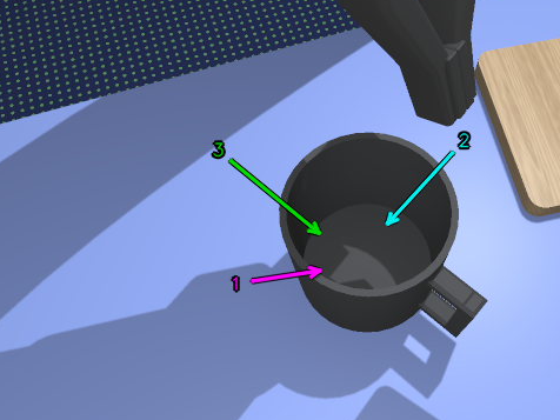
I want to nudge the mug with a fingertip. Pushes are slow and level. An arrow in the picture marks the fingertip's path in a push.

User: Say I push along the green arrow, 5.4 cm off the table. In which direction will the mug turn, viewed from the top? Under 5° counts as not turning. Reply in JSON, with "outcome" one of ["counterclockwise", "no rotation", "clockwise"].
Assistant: {"outcome": "counterclockwise"}
